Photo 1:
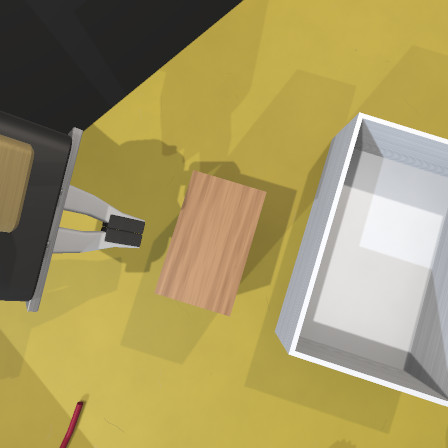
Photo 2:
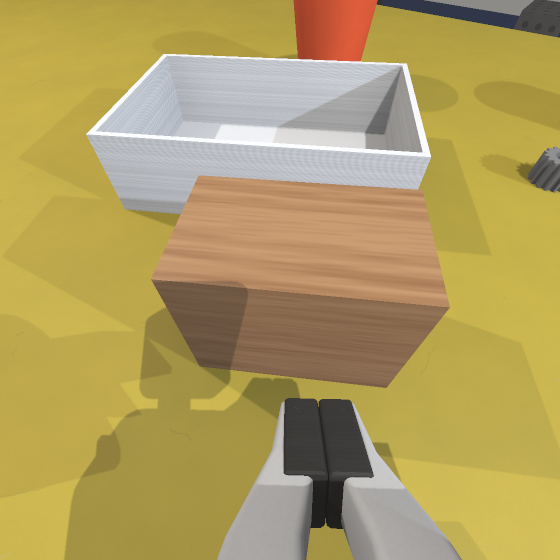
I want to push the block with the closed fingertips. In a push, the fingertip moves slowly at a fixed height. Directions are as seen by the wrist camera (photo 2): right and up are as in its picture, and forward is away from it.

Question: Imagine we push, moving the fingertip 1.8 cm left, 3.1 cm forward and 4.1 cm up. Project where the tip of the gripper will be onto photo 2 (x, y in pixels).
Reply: (264, 289)

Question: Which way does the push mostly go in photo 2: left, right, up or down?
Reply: up

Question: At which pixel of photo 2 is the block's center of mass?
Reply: (298, 288)

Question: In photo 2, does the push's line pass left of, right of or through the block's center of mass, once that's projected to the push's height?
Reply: Left of it

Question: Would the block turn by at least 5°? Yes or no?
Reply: Yes
